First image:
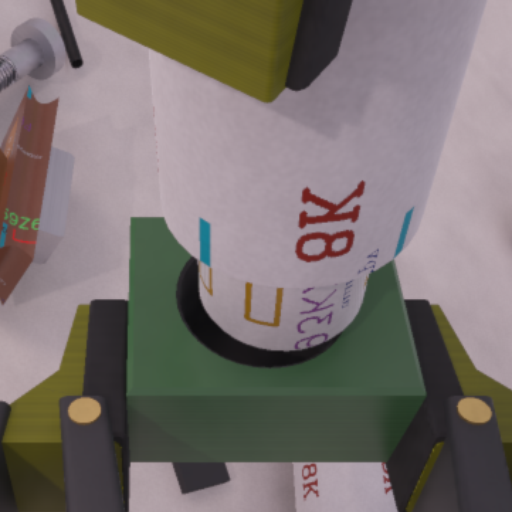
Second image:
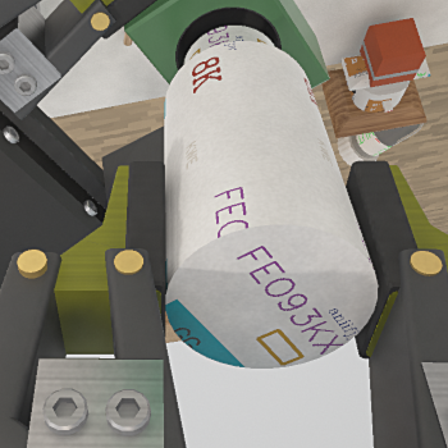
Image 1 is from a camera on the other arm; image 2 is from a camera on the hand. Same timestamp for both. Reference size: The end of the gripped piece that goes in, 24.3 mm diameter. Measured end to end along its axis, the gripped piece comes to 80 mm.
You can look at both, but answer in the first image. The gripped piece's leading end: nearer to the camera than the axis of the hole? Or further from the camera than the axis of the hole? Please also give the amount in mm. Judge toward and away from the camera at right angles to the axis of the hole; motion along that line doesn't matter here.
nearer, 0.2 mm
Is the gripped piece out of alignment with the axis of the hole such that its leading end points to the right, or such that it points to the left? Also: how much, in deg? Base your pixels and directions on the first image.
right, 5 deg
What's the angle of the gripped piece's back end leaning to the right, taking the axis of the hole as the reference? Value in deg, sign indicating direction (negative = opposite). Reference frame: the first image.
-5
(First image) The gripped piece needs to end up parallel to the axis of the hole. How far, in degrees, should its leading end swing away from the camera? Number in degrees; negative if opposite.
2
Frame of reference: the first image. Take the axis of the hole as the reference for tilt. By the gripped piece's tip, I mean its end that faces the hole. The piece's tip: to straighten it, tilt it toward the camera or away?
Away, by 2°.
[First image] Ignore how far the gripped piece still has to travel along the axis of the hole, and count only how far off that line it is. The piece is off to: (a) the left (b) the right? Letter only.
b
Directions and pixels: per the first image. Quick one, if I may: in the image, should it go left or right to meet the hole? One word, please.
left
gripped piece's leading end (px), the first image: (279, 289)
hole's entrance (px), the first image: (262, 295)
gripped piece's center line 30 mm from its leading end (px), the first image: (296, 122)
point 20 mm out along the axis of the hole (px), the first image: (280, 201)
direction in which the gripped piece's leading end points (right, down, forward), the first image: [0.07, 0.59, 0.80]
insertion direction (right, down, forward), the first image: [0.00, 0.56, 0.83]
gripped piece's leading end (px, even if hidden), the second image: (230, 68)
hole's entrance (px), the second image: (228, 55)
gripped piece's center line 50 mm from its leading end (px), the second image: (251, 190)
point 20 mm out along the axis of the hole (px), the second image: (234, 101)
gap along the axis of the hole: 2.5 mm
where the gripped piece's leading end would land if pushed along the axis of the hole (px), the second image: (229, 63)
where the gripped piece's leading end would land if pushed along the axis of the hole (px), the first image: (277, 299)
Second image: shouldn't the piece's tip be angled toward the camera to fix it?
yes
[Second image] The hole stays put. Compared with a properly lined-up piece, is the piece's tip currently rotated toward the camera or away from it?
The tip is rotated 5° away from the camera.
